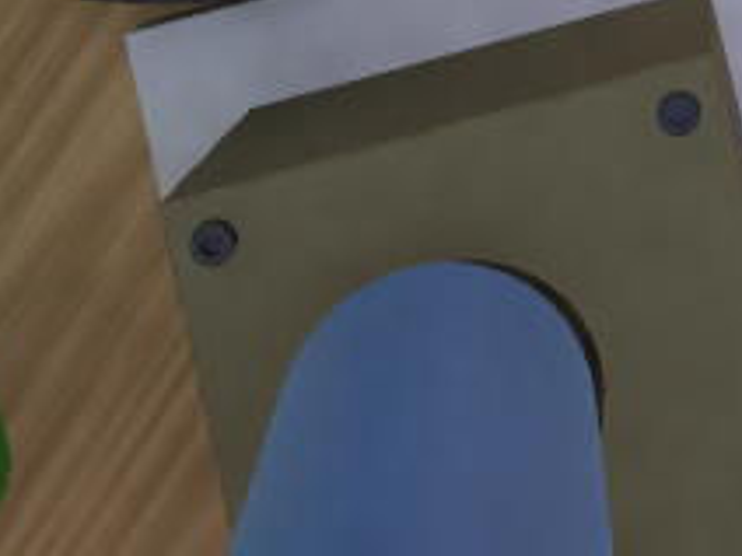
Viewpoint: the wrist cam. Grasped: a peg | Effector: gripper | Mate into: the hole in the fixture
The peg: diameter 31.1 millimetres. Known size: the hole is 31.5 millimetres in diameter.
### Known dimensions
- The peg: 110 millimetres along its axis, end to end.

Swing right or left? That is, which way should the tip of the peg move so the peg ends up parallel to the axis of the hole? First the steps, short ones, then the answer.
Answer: Tip at x=437, y=426
20 mm back along its center line: x=427, y=519
If it were straight, that would be at x=404, y=526
The difference has a component of 19.6 px right
At about 11.44 px/mm, that's 19.6 / 11.44 = 1.7 mm
Its rear end leans asin(1.7 / 20) = 5° that way, so its tip points left
Answer: Right

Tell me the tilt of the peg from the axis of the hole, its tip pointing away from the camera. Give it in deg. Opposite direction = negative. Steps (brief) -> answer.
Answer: Tip at x=437, y=426
20 mm back along its center line: x=427, y=519
If it were straight, that would be at x=404, y=526
The difference has a component of 12.1 px towards the camera
At about 12.07 px/mm, that's 12.1 / 12.07 = 1.0 mm
Its rear end leans asin(1.0 / 20) = 3° that way, so its tip points away from the camera
Answer: 3

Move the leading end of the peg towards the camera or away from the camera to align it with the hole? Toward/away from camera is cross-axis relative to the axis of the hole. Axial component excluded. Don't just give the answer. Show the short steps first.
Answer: Tip at x=437, y=426, hole at x=467, y=401
Gap along the axis ≈ 28.7 mm
Pushed straight in, it lands at x=472, y=316
Its miss has a component of 83.5 px towards the camera
Scale that way ≈ 9.11 px/mm
Offset = 83.5 / 9.11 = 9.2 mm
Answer: Away

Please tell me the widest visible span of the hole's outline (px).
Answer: 288

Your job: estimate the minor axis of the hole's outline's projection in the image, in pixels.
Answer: 271

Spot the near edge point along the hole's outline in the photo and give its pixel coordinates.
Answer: x=508, y=265

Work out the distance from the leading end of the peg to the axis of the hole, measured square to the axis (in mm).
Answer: 9.4
